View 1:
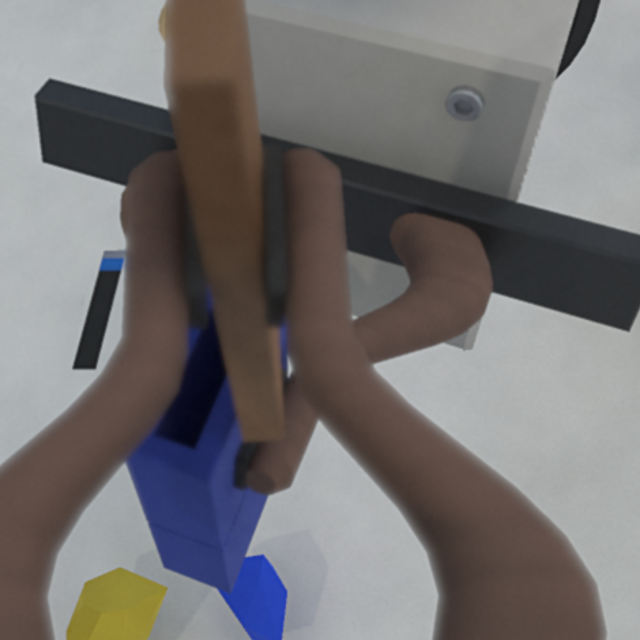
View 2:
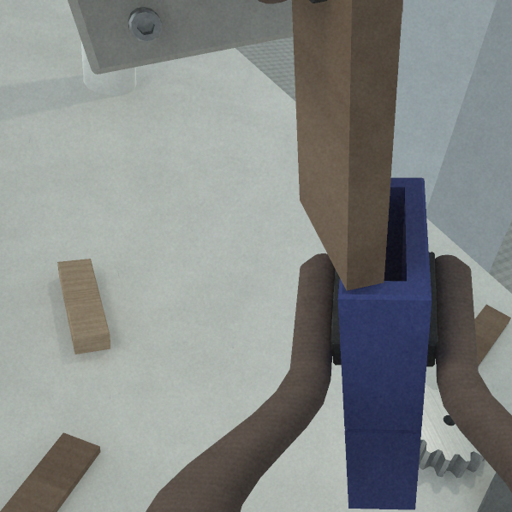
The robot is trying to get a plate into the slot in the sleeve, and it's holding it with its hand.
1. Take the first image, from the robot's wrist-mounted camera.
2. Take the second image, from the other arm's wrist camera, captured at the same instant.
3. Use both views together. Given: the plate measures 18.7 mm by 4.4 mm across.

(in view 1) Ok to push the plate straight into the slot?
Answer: No. Swing the plate's tail end 2° to the right, pivoting on its leading end. Twist it 22° clockwise, as seen from its tail end. Shift the plate 6 mm to the left. Then guide it straight in.
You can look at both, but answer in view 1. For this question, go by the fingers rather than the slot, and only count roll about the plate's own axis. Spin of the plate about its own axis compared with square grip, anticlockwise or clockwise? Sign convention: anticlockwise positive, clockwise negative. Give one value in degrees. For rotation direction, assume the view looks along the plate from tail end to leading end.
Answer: 0
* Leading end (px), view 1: (261, 364)
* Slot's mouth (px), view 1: (206, 368)
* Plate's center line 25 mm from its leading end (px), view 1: (241, 243)
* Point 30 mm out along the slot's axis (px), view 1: (183, 219)
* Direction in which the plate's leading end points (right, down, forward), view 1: [0.13, 0.53, 0.84]
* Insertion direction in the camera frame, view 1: [0.08, 0.53, 0.84]
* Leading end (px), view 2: (338, 239)
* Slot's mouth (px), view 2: (385, 230)
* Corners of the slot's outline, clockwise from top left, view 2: (367, 186), (404, 187), (406, 281), (363, 280)
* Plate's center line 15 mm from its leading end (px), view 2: (339, 126)
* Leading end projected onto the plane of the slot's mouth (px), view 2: (338, 241)
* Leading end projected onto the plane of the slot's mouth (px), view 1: (261, 365)
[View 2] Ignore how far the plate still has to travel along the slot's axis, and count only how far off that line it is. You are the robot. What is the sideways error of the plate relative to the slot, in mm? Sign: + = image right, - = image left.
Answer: -6 mm
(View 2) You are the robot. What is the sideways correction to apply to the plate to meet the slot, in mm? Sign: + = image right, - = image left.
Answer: +6 mm
